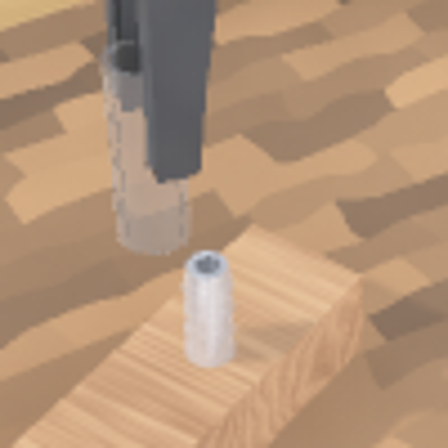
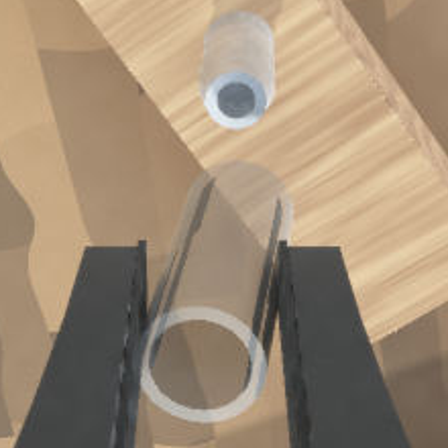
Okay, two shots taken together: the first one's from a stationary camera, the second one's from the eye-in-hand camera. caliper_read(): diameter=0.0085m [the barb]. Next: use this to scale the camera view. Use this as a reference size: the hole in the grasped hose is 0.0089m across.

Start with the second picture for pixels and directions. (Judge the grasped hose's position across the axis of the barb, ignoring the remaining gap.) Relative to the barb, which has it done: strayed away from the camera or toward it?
away
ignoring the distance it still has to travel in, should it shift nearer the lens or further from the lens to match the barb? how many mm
nearer the lens, 8.5 mm
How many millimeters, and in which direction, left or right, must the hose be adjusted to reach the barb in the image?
1.0 mm, left
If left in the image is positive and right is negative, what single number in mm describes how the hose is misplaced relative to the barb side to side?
-1.0 mm
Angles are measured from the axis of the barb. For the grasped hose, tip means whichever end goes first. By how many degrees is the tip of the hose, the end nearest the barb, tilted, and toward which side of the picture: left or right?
5° to the right
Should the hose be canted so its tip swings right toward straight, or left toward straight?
Left
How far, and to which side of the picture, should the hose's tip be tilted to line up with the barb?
5° to the left
